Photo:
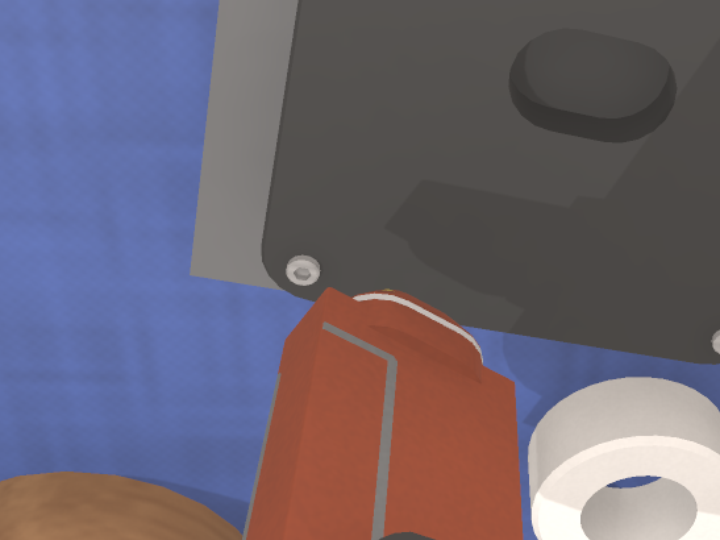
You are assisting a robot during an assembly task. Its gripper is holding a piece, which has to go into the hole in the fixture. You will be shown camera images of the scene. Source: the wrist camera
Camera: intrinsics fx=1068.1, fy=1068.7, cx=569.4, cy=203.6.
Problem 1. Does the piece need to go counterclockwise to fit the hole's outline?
Yes
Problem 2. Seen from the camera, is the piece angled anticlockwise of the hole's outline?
No
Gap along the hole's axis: 17.6 mm
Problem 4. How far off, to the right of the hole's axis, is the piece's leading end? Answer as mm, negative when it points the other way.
-22.0
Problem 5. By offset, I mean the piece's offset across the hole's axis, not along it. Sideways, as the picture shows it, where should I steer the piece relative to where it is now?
Further right
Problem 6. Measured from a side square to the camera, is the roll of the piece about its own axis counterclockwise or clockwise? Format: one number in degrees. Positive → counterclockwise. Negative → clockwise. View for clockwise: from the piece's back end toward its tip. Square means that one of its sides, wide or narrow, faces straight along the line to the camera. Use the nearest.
-30.1
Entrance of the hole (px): (593, 87)
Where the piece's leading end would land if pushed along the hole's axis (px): (412, 233)
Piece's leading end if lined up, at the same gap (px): (609, 170)
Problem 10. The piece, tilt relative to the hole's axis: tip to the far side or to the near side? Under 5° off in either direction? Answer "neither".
neither
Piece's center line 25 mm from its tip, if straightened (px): (391, 509)
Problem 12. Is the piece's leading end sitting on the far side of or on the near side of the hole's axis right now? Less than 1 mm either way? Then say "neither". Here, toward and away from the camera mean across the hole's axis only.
Far side
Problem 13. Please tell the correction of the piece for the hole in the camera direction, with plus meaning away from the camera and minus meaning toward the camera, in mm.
-19.3 mm
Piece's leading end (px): (405, 327)
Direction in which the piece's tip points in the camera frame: [-0.08, -0.55, 0.83]
